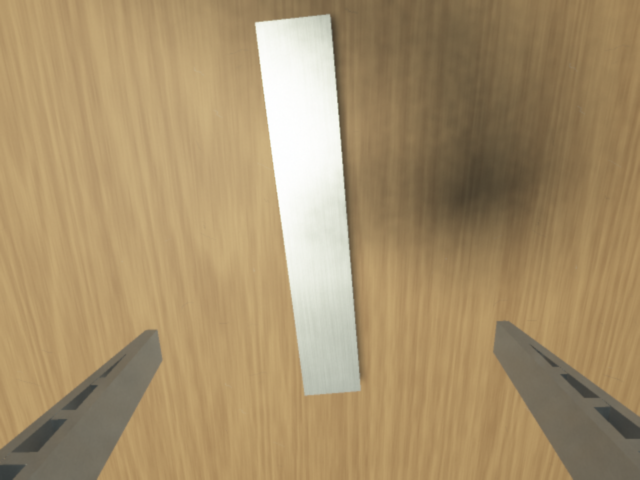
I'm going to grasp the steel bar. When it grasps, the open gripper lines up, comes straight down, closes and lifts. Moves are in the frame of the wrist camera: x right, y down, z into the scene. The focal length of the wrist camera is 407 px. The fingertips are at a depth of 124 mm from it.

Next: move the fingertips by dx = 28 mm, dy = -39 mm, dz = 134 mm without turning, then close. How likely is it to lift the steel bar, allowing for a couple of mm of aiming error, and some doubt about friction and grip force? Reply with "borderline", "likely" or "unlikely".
borderline
